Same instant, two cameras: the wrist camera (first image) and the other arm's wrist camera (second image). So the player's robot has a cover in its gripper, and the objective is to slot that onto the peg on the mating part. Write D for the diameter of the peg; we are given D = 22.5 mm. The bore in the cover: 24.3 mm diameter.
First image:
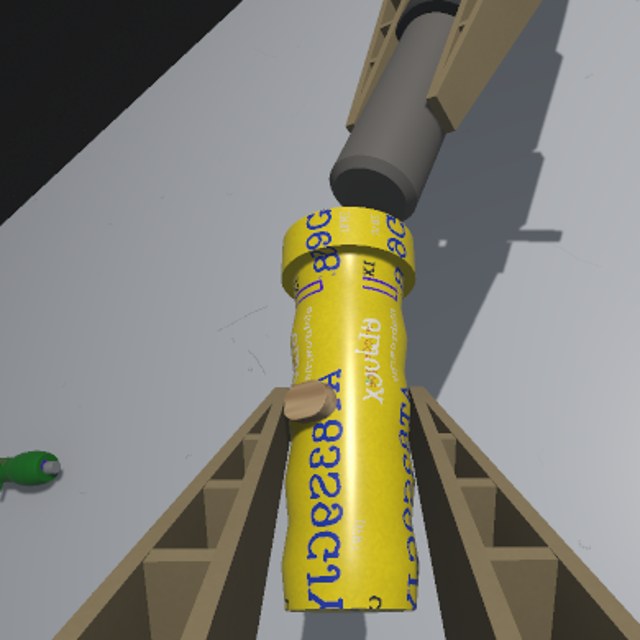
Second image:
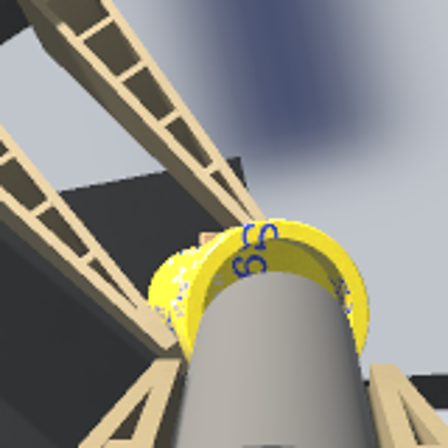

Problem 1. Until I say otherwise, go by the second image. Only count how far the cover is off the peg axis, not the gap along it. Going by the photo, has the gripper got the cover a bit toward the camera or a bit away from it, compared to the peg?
A bit away from the camera, 0.7 mm.
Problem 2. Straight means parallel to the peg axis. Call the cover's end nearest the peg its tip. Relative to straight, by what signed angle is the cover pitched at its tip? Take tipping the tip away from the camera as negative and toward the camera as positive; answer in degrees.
+16°
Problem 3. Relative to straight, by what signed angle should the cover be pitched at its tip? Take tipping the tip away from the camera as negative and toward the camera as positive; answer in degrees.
-16°
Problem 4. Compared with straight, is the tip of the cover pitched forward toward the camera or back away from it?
The tip is pitched forward toward the camera.
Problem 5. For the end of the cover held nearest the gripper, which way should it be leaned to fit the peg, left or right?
right
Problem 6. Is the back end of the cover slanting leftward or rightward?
It slants leftward.
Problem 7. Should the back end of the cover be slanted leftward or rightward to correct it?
It should be slanted rightward.
